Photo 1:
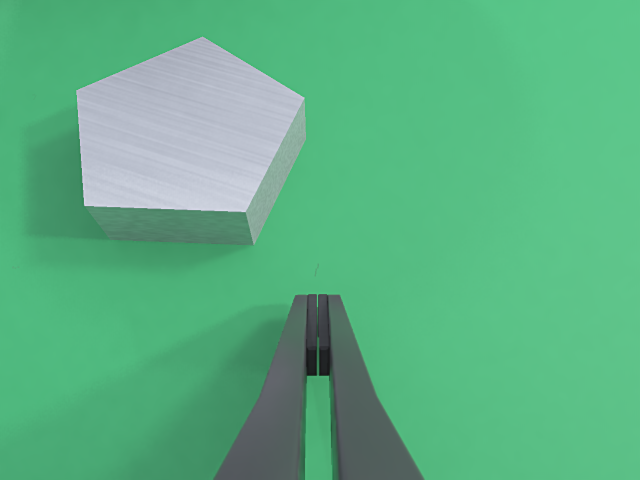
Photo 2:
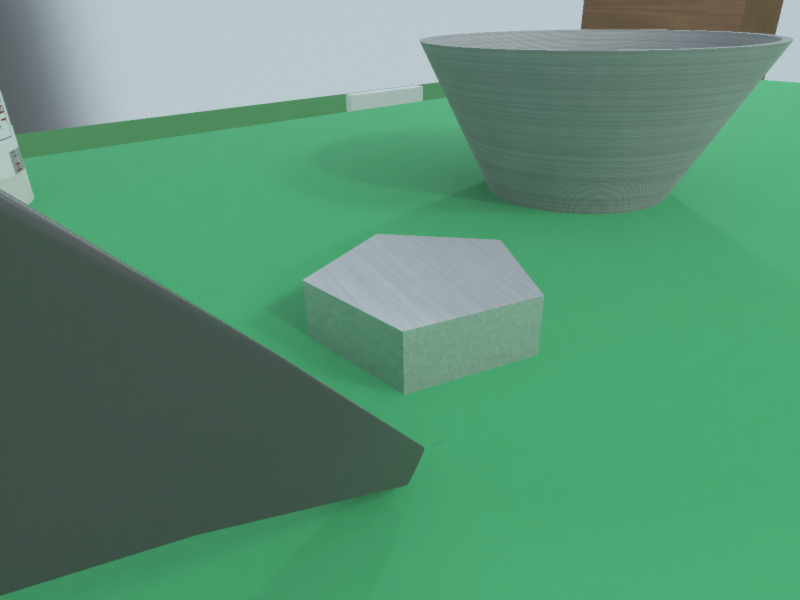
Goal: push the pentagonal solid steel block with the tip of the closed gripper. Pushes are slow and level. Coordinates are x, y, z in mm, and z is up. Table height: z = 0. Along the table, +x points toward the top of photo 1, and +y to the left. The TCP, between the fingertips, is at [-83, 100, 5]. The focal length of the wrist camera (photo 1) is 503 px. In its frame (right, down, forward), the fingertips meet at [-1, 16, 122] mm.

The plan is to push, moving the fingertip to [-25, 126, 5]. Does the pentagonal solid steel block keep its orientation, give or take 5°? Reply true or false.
false

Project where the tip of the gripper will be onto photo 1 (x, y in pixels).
[231, 123]

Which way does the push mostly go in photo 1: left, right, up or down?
up
